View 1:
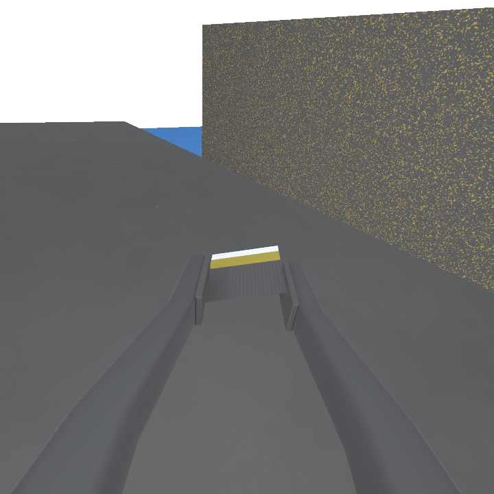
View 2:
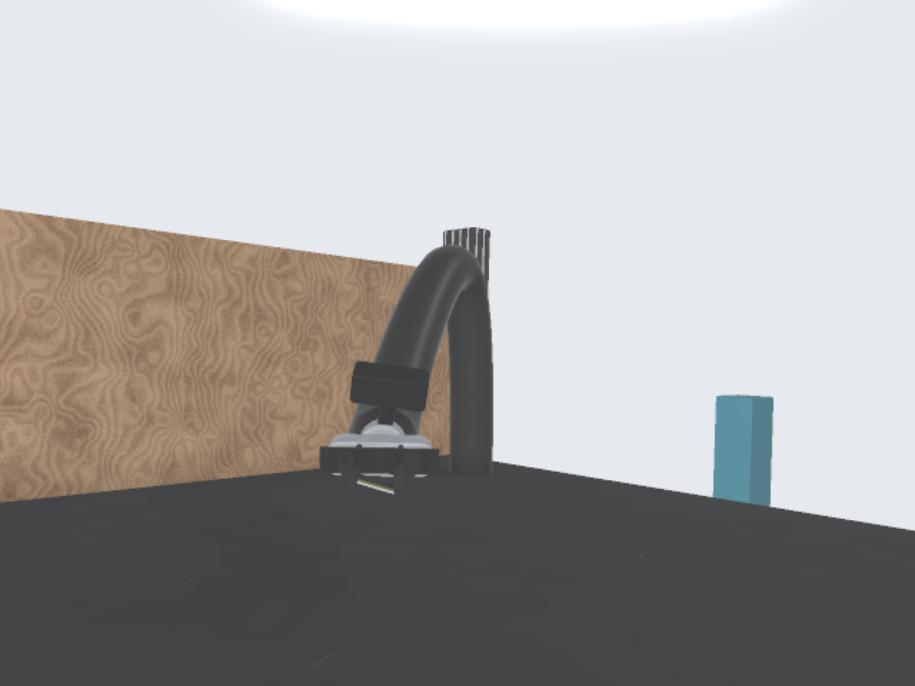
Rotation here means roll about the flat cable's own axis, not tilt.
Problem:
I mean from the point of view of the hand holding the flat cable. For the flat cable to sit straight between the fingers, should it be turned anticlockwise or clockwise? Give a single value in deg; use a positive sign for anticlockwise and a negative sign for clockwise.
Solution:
-15
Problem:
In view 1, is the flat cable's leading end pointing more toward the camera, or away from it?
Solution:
Away
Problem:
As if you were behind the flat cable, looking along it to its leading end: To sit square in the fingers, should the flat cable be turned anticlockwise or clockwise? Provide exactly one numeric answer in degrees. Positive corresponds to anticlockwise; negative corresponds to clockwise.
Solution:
-15
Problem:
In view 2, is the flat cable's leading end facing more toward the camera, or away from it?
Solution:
Toward
